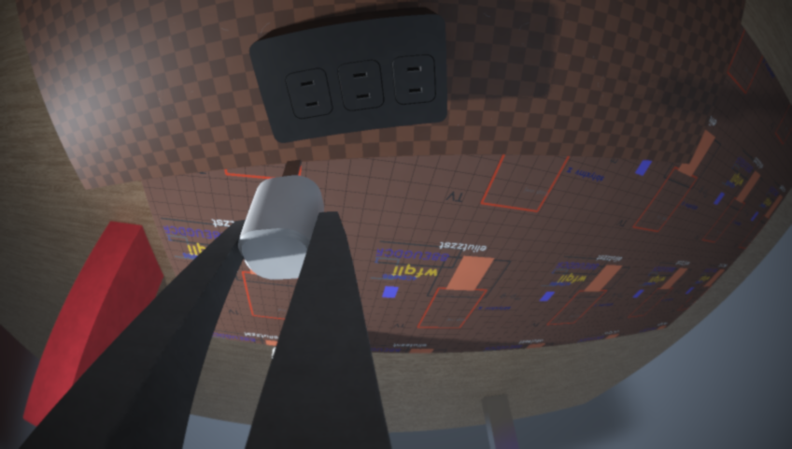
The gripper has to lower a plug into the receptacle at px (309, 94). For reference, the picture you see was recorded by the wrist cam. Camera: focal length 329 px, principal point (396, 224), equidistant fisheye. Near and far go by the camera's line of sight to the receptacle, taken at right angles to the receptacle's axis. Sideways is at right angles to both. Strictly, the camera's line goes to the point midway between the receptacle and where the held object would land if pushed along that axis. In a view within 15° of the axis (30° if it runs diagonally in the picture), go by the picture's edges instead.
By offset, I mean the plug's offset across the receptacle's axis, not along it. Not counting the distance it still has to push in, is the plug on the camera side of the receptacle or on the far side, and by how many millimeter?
On the far side, 14.0 mm.
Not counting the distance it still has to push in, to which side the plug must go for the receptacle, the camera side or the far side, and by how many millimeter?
To the camera side, 14.0 mm.
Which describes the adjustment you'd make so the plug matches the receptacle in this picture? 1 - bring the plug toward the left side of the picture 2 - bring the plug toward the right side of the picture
1
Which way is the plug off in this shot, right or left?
It's off to the right.
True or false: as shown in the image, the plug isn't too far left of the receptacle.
True
